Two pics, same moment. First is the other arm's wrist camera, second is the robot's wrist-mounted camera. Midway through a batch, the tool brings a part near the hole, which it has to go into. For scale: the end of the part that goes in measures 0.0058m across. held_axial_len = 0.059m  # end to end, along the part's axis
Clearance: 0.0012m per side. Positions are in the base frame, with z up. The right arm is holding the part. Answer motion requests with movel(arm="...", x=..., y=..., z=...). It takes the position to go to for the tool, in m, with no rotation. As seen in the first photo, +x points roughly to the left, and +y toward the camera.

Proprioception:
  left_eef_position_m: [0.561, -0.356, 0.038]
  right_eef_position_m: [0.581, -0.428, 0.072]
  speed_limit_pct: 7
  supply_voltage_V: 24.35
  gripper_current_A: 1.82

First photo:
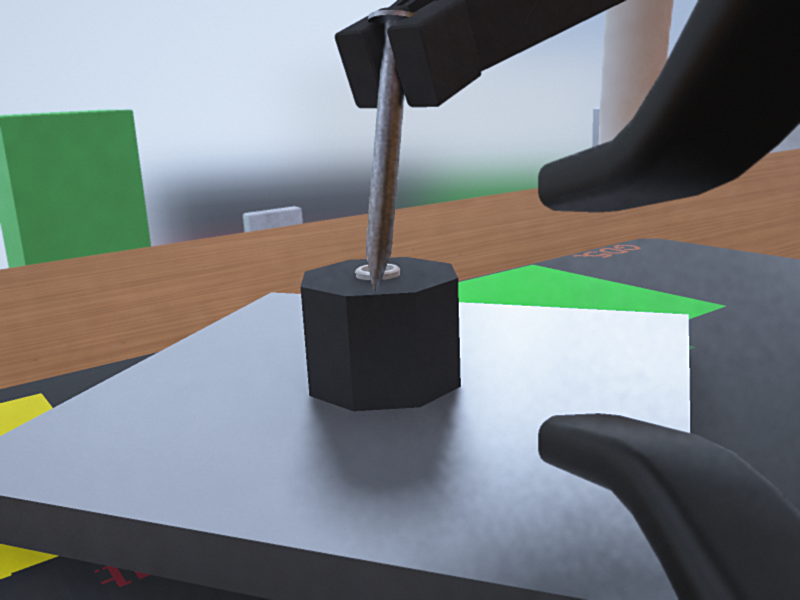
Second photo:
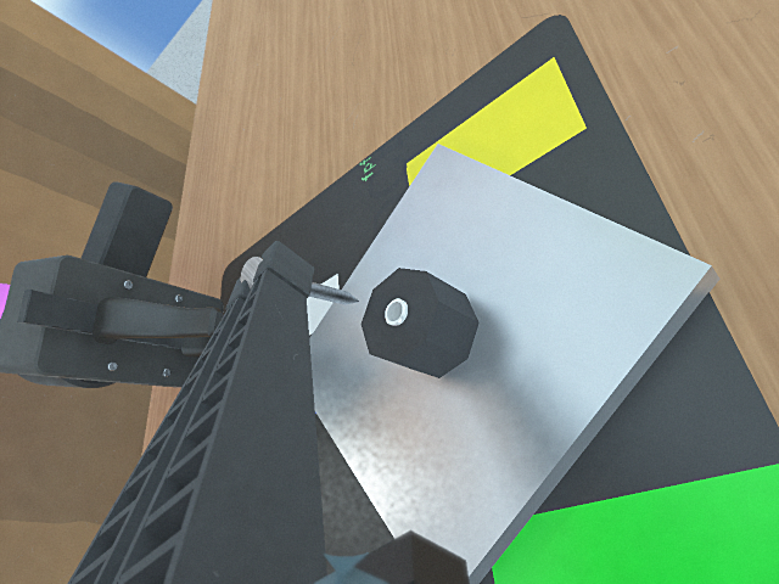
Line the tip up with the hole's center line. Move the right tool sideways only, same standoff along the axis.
movel(arm="right", x=0.579, y=-0.451, z=0.072)
